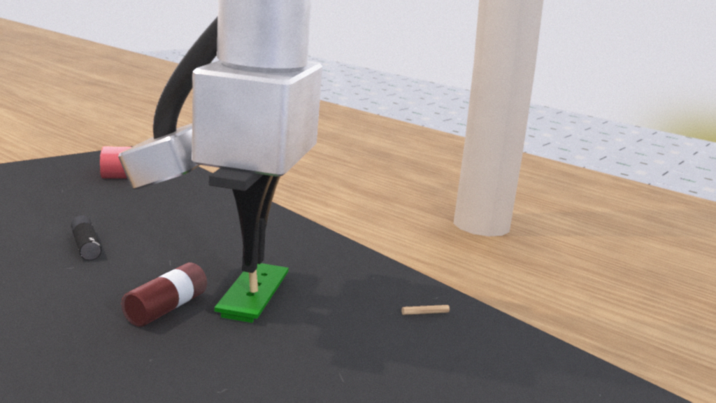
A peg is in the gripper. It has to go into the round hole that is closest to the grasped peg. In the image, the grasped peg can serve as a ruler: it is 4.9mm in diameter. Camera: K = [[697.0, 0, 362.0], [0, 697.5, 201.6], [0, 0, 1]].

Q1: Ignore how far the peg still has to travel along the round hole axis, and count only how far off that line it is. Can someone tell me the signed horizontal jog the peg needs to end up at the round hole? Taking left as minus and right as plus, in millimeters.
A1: -2.4 mm

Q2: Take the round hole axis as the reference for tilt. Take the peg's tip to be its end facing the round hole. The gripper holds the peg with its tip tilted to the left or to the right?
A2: The tip is tilted to the right.
